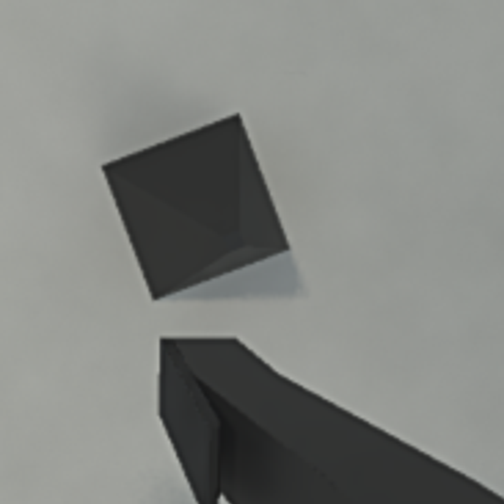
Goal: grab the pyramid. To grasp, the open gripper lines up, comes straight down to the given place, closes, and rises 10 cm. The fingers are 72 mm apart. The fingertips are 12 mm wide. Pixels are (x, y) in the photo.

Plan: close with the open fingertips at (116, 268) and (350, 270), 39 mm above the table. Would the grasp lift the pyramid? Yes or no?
No
